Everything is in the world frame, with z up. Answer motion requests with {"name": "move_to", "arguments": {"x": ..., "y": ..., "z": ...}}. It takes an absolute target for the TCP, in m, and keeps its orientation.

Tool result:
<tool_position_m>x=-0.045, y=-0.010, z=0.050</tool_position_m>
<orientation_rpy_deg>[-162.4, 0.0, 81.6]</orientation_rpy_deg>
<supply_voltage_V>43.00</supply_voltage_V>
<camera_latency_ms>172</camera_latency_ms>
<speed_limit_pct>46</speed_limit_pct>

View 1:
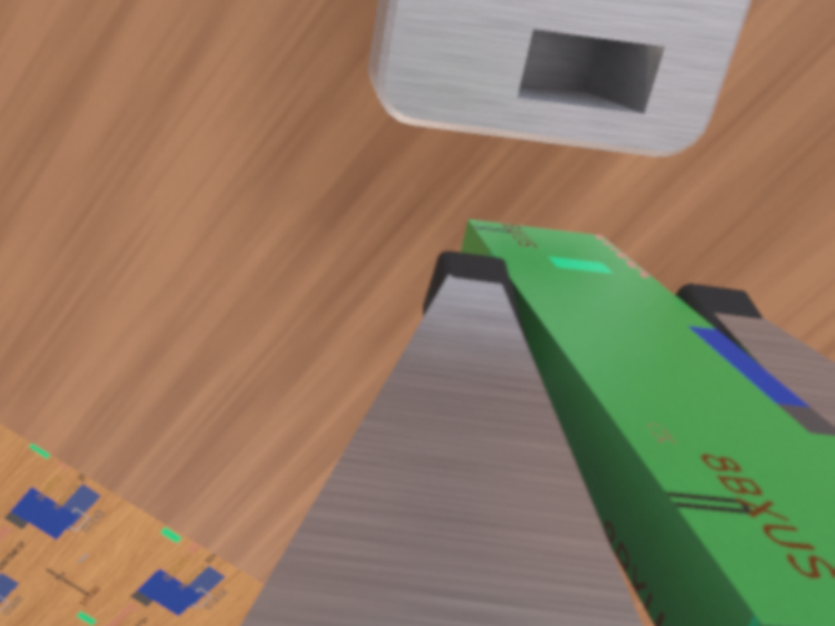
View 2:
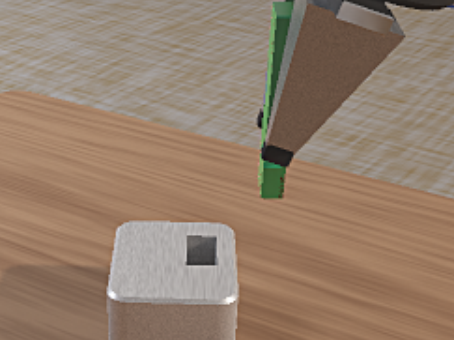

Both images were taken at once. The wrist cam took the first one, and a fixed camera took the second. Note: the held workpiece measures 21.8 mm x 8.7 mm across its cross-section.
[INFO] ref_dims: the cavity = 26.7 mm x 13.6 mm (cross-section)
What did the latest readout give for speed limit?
46%
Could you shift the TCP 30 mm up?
{"name": "move_to", "arguments": {"x": -0.045, "y": -0.010, "z": 0.080}}
